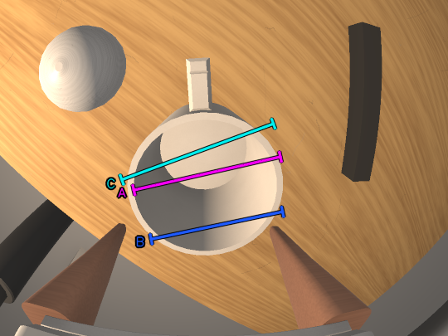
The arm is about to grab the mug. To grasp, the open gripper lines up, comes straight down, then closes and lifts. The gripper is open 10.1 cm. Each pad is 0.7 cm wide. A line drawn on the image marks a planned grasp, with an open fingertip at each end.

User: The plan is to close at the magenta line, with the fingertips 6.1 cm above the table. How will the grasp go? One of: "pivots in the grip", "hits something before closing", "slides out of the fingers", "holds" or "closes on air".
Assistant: holds
